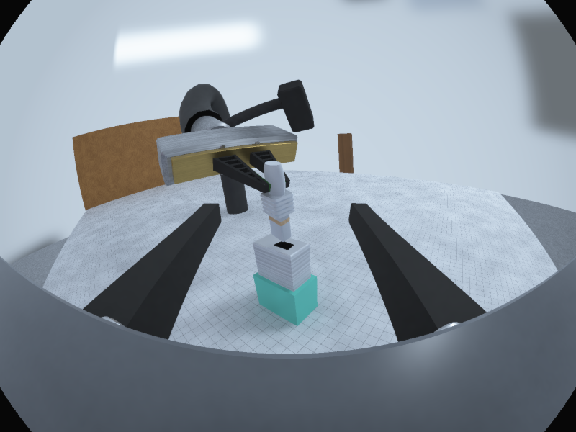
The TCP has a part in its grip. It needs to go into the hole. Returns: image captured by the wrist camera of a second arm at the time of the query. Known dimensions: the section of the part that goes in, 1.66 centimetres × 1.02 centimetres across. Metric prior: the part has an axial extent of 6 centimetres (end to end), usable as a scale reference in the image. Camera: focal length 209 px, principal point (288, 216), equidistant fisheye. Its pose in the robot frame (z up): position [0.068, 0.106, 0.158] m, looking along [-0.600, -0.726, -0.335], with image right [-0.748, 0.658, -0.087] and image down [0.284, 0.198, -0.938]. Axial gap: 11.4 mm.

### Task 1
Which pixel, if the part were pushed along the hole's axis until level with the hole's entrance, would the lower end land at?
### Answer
(283, 247)
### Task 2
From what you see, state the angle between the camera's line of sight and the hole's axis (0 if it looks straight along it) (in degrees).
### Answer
63
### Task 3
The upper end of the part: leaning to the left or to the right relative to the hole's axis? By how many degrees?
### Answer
1° left
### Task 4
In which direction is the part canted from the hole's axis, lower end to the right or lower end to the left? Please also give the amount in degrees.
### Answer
1° right
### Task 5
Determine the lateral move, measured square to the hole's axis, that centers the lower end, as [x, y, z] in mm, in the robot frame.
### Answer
[-3.8, -3.3, 0.0]
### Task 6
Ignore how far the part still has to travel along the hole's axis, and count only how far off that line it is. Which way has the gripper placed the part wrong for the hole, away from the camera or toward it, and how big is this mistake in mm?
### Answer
Toward the camera, 4.9 mm.
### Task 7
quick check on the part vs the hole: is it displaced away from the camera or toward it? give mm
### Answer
toward the camera, 4.9 mm
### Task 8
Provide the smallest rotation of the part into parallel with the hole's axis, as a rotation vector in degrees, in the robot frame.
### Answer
[7, -7, 0]
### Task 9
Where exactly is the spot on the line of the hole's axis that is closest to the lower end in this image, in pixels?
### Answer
(282, 233)
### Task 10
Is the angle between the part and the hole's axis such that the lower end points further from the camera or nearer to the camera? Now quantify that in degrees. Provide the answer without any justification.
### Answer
10° further
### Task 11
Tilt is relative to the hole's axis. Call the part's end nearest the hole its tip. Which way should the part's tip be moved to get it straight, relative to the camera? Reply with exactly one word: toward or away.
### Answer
toward
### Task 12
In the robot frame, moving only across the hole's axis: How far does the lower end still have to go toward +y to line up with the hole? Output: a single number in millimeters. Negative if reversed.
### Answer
-3.3
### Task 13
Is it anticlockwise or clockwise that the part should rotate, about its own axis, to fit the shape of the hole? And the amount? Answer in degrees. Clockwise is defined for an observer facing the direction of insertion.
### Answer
12° anticlockwise
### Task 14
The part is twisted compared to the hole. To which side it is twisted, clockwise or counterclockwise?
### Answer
Clockwise
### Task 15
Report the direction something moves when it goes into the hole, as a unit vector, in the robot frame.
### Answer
[0.00, 0.00, -1.00]
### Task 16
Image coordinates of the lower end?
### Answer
(281, 235)
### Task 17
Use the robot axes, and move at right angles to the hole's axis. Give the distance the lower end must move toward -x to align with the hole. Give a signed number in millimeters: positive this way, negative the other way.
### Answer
3.8
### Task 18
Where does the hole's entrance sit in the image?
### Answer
(284, 245)
